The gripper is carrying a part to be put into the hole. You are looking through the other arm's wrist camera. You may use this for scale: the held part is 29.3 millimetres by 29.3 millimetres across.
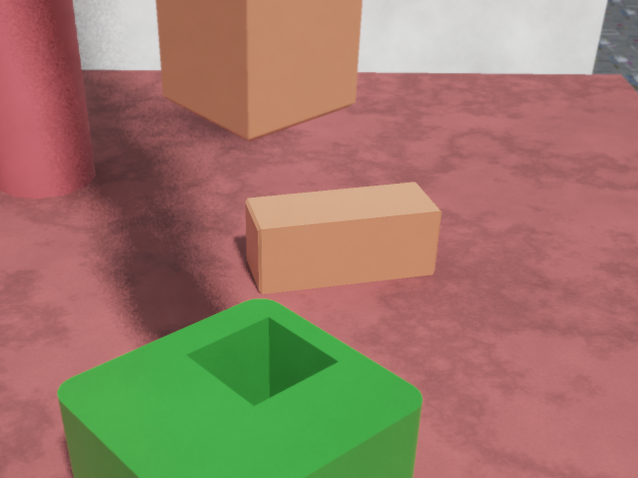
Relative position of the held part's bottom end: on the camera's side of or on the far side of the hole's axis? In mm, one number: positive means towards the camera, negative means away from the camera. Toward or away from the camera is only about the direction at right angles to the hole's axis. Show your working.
Tip at (258, 104), hole at (261, 358)
Gap along the axis ≈ 74.1 mm
Pushed straight in, it lands at (262, 380)
Its miss has a component of 21.8 px towards the camera
Scale that way ≈ 2.18 px/mm
Offset = 21.8 / 2.18 = 10.0 mm
Answer: 10.0
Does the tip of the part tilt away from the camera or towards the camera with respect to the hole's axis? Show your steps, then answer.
If it were straight, the part would be seen about 71° from end-on
It's seen about 68° from end-on
Its upper end leans 71 - 68 = 3° towards the camera, so its tip points away from the camera
Answer: away
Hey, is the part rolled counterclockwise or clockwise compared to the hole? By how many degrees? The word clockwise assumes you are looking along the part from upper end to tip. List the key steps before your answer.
Across its tip, its midline runs from (208, 120) to (304, 89)
Matched to the hole, that would run from (208, 120) to (305, 89)
So it's rolled about 0°
Answer: 0°
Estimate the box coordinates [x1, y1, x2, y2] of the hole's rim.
[185, 316, 338, 406]
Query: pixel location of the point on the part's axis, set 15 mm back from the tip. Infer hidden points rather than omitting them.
(258, 33)
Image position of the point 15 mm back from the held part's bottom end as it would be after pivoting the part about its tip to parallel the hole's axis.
(257, 31)
